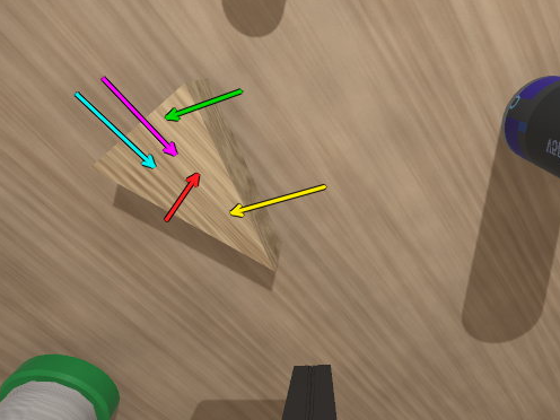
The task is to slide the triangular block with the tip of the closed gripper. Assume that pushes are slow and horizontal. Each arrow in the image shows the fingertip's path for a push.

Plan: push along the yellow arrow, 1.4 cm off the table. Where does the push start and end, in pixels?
From (324, 186) to (232, 212)

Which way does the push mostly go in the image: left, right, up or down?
left

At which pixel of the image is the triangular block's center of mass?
(198, 171)

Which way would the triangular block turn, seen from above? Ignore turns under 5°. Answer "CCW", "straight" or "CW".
CW
